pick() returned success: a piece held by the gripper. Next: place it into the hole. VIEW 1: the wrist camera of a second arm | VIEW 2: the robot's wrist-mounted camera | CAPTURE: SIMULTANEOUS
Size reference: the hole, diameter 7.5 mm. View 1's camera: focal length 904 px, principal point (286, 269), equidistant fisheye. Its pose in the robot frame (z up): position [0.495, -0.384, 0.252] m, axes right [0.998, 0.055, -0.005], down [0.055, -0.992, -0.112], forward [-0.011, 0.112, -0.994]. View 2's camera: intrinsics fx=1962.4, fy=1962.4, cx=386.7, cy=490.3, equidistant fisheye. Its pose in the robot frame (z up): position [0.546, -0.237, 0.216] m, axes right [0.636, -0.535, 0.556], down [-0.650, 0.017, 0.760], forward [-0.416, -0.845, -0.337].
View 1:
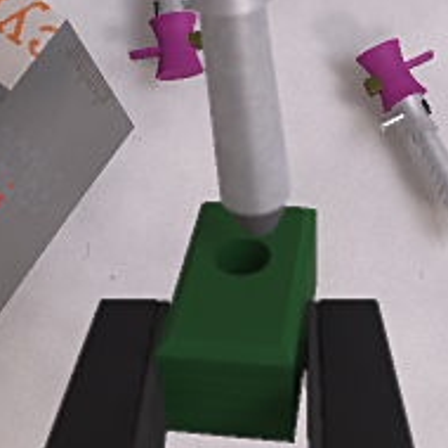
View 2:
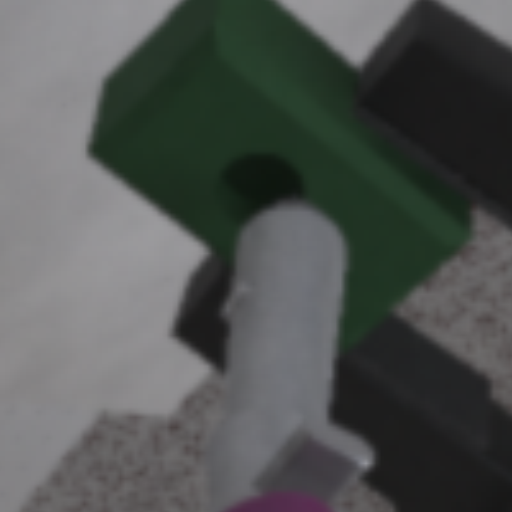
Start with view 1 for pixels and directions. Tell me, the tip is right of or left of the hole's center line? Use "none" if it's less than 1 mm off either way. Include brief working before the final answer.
Tip at (260, 226), hole at (242, 256)
Gap along the axis ≈ 6.4 mm
Pushed straight in, it lands at (261, 265)
Its miss has a component of 19.2 px right
Scale that way ≈ 7.77 px/mm
Offset = 19.2 / 7.77 = 2.5 mm
Final answer: right

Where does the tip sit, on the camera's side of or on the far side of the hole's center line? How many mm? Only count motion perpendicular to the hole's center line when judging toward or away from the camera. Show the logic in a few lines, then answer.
View 1: tip at (260, 226), hole at (242, 256)
View 2: tip at (294, 218), hole at (260, 192)
Let g be the gap along the axis, d the offset away from view 1's camera, and s the offset to the right in view 1
s ≈ 2.5 mm
In view 1 it looks 3.5 mm out along the axis: 0.76 g + 0.65 d - 0.01 s = 3.5
In view 2 it looks 2.9 mm across the axis (right is positive): -0.88 d + 0.48 s = 2.9
Solving: g = 6.3 mm, d = -1.9 mm
Final answer: camera's side, 1.9 mm

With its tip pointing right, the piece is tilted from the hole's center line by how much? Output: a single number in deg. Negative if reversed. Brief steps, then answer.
Tip at (260, 226)
20 mm back along its center line: (241, 84)
If it were straight, that would be at (254, 84)
The difference has a component of 12.5 px left
At about 9.08 px/mm, that's 12.5 / 9.08 = 1.4 mm
Its tail end leans asin(1.4 / 20) = 4° that way, so its tip points right
Final answer: 4
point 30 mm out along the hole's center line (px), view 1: (230, 47)
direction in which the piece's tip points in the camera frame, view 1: [0.08, 0.75, 0.66]
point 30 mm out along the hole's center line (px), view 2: (248, 394)
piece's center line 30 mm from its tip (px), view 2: (271, 453)
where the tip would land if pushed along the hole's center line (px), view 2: (295, 181)

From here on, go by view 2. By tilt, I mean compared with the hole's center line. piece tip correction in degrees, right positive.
-2

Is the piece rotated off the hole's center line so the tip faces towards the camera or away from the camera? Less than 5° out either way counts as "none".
none
